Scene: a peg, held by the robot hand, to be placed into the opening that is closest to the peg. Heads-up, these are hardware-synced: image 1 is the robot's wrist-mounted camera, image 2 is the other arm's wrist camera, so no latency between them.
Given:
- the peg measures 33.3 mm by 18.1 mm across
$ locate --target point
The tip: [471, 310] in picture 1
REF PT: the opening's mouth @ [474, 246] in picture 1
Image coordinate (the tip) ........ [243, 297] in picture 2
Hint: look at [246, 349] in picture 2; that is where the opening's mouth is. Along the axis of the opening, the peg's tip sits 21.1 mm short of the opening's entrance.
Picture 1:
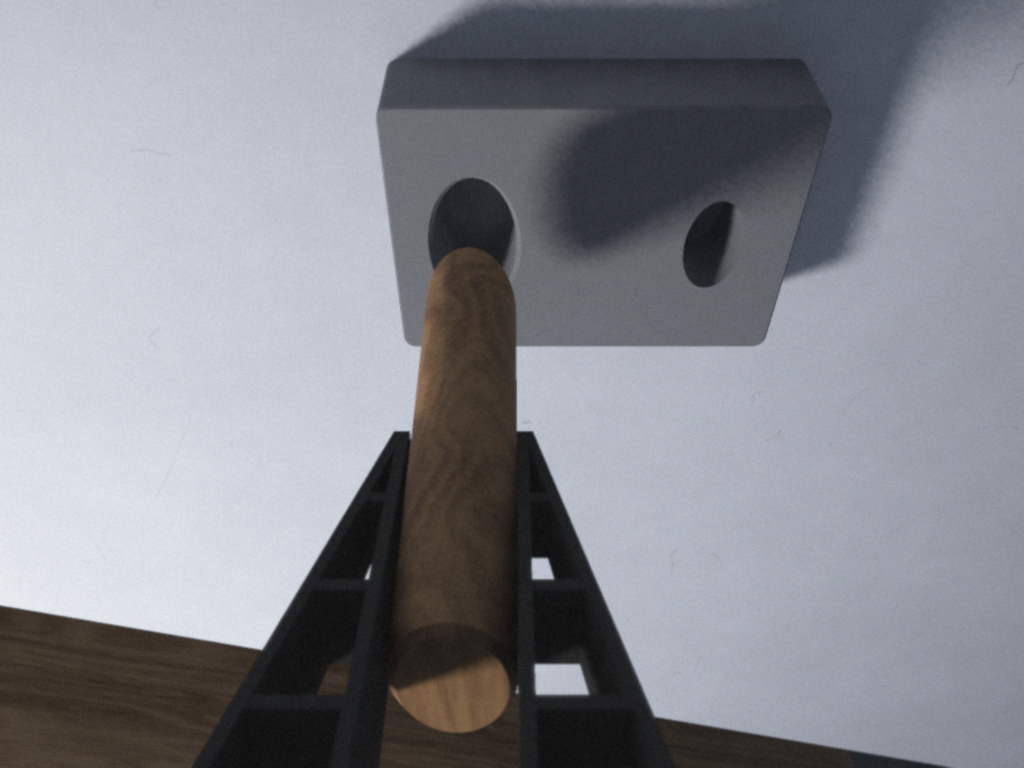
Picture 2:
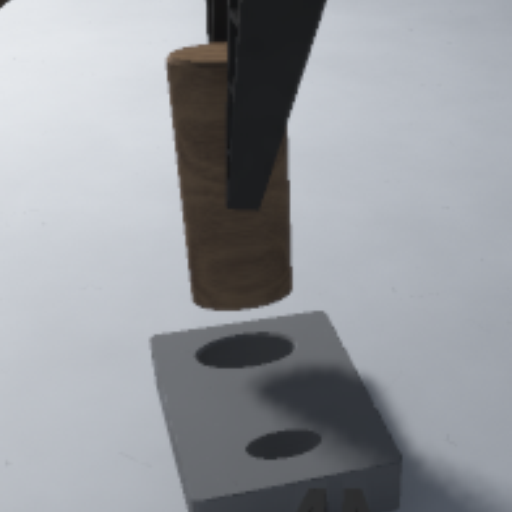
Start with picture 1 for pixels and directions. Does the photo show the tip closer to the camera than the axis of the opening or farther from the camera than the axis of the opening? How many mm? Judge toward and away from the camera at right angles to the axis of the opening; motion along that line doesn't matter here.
0.0 mm
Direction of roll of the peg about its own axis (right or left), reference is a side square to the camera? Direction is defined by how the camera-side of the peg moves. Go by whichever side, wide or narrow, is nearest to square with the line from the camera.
left
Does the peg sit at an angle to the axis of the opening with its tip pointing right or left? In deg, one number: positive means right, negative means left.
0
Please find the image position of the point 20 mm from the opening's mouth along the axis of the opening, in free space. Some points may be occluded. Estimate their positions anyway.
[471, 306]
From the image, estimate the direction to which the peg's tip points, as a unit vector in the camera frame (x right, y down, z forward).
[0.00, -0.72, 0.69]
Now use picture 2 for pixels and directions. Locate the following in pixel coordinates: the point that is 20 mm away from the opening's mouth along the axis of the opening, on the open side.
[243, 299]
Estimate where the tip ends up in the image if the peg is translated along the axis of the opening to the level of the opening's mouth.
[246, 349]
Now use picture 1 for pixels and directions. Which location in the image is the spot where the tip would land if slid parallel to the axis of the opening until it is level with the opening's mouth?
[474, 246]
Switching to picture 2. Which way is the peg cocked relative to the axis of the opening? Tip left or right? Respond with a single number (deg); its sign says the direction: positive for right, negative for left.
0
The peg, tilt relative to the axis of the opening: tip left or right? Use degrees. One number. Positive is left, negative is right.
0
